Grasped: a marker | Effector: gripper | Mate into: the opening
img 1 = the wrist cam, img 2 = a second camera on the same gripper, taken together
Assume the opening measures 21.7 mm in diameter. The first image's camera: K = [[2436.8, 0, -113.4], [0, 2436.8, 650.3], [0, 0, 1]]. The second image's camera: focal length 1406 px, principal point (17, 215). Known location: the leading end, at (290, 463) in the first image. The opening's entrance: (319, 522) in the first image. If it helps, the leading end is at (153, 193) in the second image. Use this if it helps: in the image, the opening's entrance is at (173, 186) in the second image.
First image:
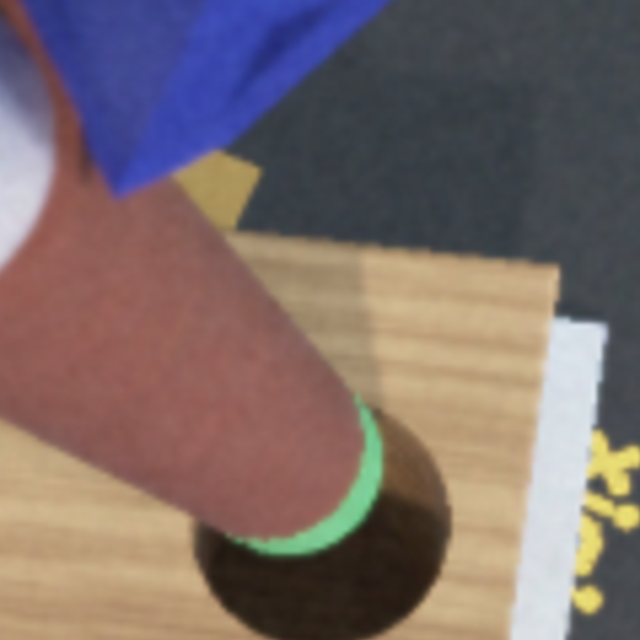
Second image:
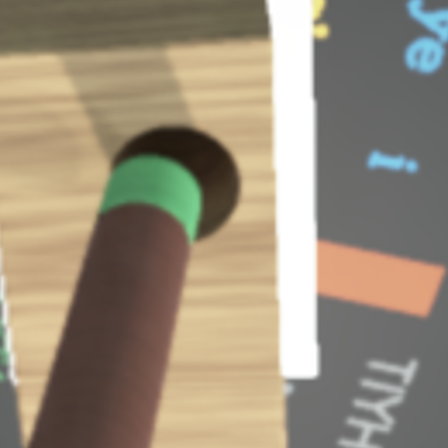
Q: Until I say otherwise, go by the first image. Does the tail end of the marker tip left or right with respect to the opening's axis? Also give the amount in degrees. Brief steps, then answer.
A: Leading end at (290, 463)
50 mm back along its center line: (175, 372)
If it were straight, that would be at (295, 284)
The difference has a component of 121.8 px left
At about 16.44 px/mm, that's 121.8 / 16.44 = 7.4 mm
Its tail end leans asin(7.4 / 50) = 9° that way, so its leading end points right
So: Left, 9°

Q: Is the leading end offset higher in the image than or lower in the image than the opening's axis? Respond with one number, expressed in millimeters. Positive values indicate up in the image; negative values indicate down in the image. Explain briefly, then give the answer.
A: Leading end at (290, 463), opening at (319, 522)
Gap along the axis ≈ 7.9 mm
Pushed straight in, it lands at (289, 483)
Its miss has a component of 39.1 px up in the image
Scale that way ≈ 11.64 px/mm
Offset = 39.1 / 11.64 = 3.4 mm
So: 3.4

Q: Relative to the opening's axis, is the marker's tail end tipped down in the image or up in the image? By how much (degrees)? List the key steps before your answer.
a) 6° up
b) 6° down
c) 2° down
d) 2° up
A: Leading end at (290, 463)
50 mm back along its center line: (175, 372)
If it were straight, that would be at (295, 284)
The difference has a component of 79.0 px down in the image
At about 15.78 px/mm, that's 79.0 / 15.78 = 5.0 mm
Its tail end leans asin(5.0 / 50) = 6° that way, so its leading end points up in the image
So: b
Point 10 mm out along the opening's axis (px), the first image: (321, 497)
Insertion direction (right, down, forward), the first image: [0.16, 0.14, 0.98]
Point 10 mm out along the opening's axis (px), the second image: (173, 215)
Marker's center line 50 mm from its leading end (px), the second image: (98, 413)
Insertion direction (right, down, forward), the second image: [0.10, -0.47, 0.88]
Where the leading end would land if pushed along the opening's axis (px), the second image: (154, 171)
